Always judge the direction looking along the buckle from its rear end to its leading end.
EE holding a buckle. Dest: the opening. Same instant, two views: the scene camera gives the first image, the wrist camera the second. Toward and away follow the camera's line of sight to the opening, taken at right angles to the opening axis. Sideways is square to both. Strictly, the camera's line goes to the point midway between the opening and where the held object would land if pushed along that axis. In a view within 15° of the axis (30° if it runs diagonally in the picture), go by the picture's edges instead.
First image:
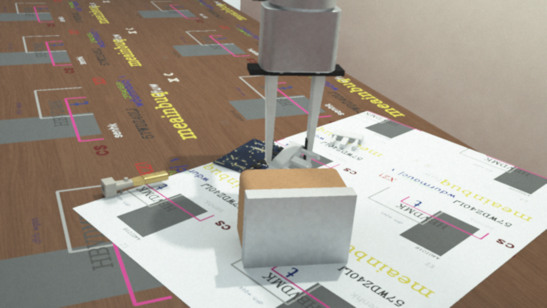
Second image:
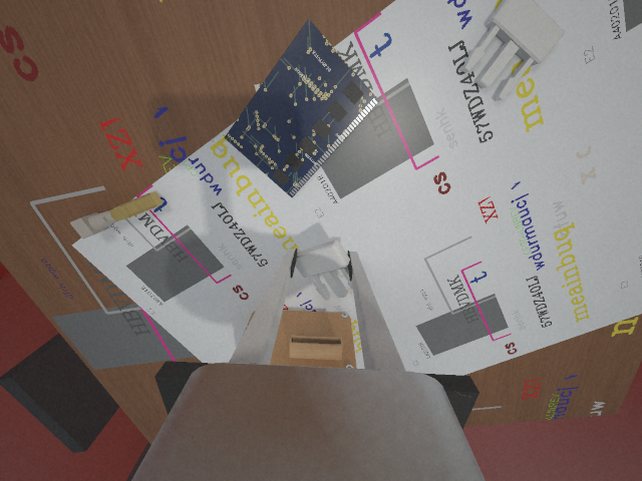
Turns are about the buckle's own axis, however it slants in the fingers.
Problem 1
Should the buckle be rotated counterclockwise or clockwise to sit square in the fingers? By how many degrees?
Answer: counterclockwise, 29°
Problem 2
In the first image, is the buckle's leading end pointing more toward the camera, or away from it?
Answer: toward
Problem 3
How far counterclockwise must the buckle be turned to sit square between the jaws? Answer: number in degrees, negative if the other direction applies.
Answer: 29
